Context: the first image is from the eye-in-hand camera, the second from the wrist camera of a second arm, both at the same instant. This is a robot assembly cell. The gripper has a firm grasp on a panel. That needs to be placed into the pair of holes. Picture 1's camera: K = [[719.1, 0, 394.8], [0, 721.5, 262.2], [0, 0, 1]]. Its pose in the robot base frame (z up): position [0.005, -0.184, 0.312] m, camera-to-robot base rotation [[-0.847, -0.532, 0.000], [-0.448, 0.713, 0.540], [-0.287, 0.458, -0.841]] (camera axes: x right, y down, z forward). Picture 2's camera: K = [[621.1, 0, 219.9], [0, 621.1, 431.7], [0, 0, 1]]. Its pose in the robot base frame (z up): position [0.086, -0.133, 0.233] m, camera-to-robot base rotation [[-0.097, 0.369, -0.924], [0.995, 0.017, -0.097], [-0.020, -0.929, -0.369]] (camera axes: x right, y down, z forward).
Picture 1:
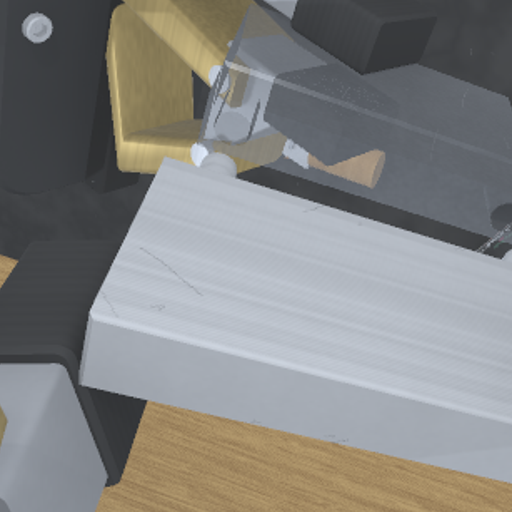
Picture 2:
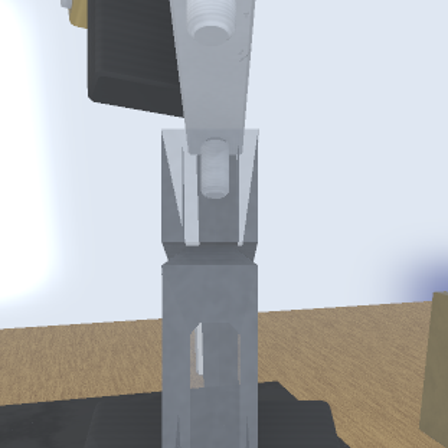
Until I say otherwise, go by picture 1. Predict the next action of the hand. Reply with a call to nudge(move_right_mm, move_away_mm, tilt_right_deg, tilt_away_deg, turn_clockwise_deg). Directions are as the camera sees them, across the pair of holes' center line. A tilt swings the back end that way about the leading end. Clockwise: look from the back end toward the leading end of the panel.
nudge(0.0, -0.1, 0, 0, 0)

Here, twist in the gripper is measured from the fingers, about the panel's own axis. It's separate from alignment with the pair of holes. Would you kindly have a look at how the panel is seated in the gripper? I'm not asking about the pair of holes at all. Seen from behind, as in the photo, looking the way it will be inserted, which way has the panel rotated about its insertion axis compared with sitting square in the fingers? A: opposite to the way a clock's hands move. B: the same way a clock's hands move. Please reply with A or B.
B

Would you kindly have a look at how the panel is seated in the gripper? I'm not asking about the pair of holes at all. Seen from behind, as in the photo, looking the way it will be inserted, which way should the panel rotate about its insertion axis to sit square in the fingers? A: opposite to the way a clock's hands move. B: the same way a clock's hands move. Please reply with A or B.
A
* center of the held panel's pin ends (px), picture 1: (376, 214)
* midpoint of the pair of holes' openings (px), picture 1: (376, 175)
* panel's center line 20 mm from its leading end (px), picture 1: (376, 327)
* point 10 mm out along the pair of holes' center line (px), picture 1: (376, 218)
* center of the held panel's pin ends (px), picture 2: (213, 137)
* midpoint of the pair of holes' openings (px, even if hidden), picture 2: (213, 218)
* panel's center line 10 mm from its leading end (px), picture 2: (213, 46)
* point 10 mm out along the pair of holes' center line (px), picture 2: (213, 128)
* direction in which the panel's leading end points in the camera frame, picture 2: [0.00, 1.00, 0.04]
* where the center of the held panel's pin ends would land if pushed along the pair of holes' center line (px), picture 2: (213, 218)
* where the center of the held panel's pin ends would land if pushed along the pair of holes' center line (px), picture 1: (376, 176)
